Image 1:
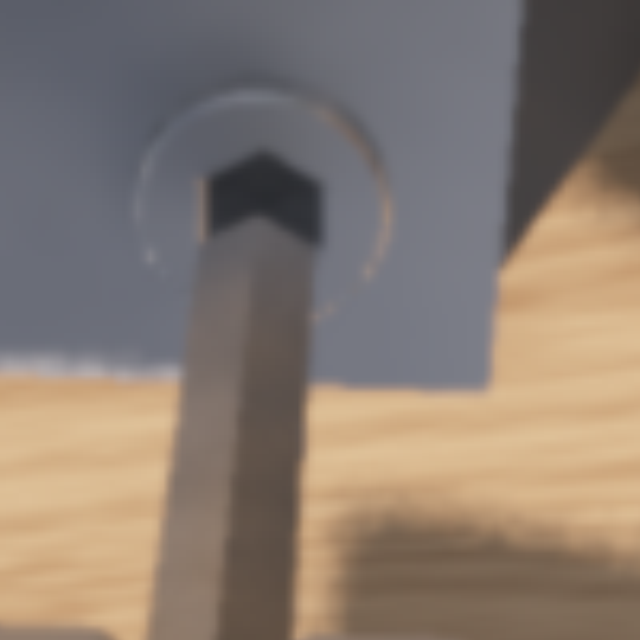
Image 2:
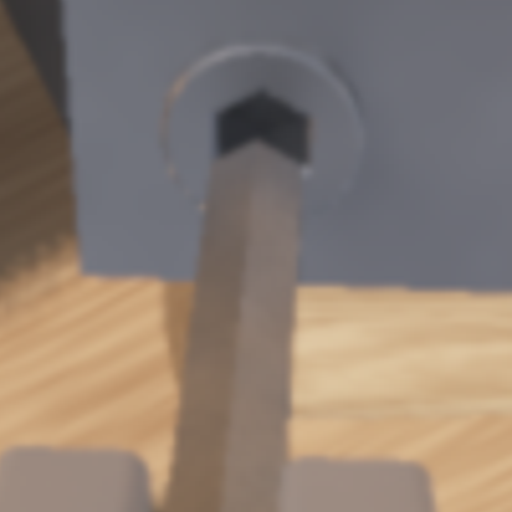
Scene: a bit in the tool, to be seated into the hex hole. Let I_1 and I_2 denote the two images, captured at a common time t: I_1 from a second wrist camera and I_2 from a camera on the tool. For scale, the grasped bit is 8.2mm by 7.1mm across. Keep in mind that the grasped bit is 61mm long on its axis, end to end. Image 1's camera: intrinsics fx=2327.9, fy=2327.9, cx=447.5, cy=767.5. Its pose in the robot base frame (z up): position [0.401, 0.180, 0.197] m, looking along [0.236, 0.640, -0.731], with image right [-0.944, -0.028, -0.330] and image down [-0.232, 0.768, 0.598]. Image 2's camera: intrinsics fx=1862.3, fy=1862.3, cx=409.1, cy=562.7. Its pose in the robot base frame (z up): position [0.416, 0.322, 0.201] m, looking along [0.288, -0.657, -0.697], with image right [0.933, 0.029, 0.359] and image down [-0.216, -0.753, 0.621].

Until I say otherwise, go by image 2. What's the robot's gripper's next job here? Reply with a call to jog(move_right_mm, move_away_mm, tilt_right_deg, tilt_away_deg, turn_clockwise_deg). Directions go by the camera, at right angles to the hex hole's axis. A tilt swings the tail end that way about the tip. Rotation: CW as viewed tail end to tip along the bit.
jog(0.1, 0.1, 0, 0, 0)
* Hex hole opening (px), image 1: [262, 215]
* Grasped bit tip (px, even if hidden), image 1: [257, 271]
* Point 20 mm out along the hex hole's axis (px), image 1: [246, 378]
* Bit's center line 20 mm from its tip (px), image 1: [240, 448]
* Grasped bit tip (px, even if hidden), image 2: [257, 185]
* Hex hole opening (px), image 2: [262, 142]
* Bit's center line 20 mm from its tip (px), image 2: [243, 327]
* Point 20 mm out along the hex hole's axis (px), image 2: [249, 273]
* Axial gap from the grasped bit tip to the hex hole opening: 7.2 mm
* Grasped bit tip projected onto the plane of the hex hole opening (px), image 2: [261, 141]
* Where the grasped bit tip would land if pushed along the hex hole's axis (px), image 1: [263, 217]

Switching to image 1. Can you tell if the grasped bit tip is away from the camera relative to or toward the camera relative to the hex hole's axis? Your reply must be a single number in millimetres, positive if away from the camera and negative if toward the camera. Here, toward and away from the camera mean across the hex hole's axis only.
+0.1

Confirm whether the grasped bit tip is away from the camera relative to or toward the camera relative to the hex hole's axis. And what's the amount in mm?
Away, 0.1 mm
